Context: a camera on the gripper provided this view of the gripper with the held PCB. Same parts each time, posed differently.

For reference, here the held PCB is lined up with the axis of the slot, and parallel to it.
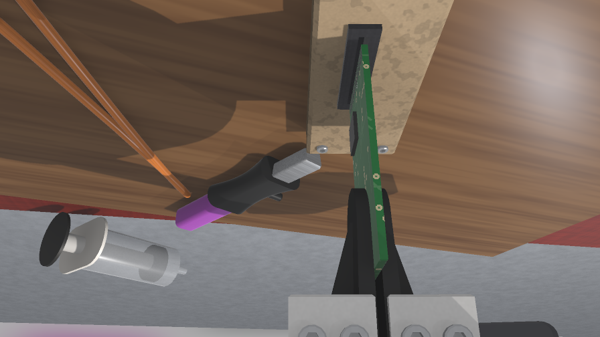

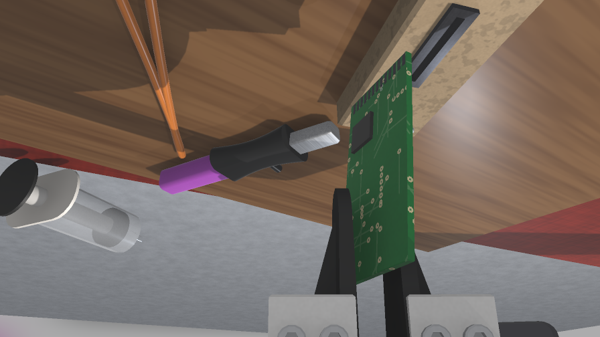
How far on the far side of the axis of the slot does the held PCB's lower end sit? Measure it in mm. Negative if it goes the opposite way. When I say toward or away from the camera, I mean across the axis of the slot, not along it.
-10
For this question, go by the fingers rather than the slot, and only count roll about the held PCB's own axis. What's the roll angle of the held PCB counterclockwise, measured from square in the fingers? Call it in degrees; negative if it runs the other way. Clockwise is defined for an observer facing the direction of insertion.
-24
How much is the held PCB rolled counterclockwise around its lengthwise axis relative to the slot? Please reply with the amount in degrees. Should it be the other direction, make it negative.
-9
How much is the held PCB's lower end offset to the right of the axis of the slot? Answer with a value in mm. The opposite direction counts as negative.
-16
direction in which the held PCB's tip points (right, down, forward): [0.11, -0.86, 0.49]
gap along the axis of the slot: 15 mm

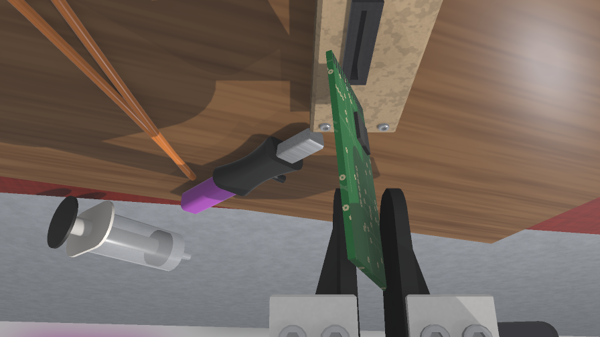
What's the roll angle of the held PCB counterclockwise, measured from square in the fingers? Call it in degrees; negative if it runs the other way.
+24
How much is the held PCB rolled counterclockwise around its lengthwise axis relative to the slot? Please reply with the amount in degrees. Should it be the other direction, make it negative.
+24
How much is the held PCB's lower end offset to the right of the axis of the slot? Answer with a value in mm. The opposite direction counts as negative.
-5
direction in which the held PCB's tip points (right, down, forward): [-0.05, -0.86, 0.50]
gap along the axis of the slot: 12 mm
